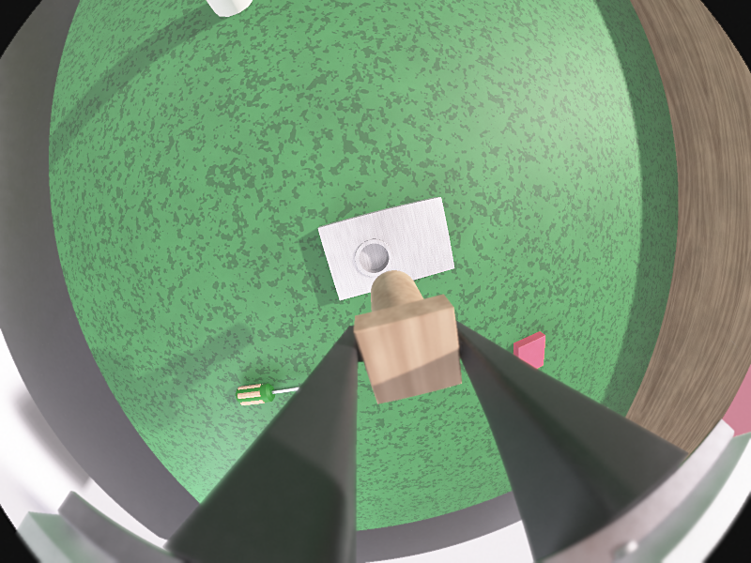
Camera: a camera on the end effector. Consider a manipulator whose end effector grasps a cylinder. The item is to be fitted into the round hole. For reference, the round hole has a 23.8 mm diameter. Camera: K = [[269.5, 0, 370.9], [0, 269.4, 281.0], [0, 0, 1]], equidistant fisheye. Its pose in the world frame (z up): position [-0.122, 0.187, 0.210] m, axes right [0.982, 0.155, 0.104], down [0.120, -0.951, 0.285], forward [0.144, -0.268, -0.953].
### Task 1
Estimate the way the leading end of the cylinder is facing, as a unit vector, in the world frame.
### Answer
[0.08, 0.03, -1.00]
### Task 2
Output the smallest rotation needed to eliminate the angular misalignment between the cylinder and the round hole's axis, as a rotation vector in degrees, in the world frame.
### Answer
[-2, 4, 0]
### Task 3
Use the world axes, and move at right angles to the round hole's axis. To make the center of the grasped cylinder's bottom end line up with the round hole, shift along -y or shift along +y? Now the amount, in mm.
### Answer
0.5 mm -y
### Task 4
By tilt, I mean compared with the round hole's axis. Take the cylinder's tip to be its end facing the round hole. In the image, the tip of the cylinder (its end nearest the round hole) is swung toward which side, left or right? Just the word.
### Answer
right
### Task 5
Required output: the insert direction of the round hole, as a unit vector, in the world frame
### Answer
[0.00, 0.00, -1.00]
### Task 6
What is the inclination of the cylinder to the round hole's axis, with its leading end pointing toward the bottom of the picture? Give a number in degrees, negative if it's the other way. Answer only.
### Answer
-1
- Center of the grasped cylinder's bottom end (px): (393, 292)
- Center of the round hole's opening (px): (374, 258)
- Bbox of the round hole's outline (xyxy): [359, 243, 388, 272]
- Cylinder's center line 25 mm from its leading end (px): (399, 313)
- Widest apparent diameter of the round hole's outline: 30 px
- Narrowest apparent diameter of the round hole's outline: 29 px
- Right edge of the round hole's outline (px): (389, 258)
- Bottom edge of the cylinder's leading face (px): (392, 313)
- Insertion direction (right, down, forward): [-0.10, -0.29, 0.95]
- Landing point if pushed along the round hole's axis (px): (374, 257)
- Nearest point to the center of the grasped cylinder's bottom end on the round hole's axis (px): (393, 293)
